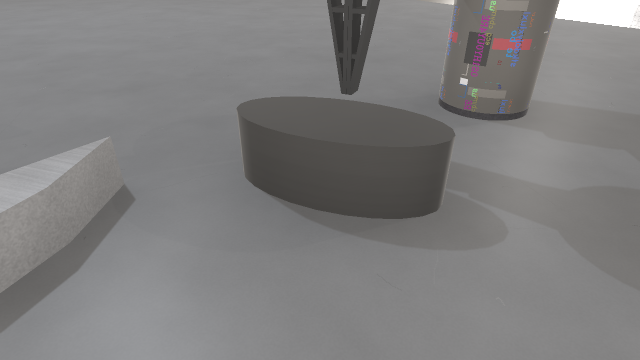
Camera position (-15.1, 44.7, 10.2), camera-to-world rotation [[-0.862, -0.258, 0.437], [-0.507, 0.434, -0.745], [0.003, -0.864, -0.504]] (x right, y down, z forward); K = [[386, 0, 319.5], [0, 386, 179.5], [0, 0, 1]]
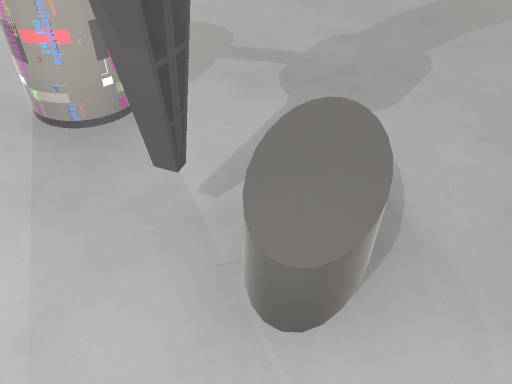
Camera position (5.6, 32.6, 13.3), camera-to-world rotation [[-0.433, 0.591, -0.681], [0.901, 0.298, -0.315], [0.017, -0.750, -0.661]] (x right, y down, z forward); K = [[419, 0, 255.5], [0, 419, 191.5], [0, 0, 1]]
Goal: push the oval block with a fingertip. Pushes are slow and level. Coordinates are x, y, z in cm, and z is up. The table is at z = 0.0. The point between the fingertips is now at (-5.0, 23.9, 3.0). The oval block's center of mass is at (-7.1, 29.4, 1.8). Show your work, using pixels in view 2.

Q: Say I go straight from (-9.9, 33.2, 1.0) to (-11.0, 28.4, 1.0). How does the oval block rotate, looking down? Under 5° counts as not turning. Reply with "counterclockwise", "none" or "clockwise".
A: Center of mass: (316, 196)
Path: (416, 196) to (320, 154)
Looking along the push, its line passes 3.6 cm right of the center of mass.
Pushing on the right turns it counterclockwise.
Answer: counterclockwise
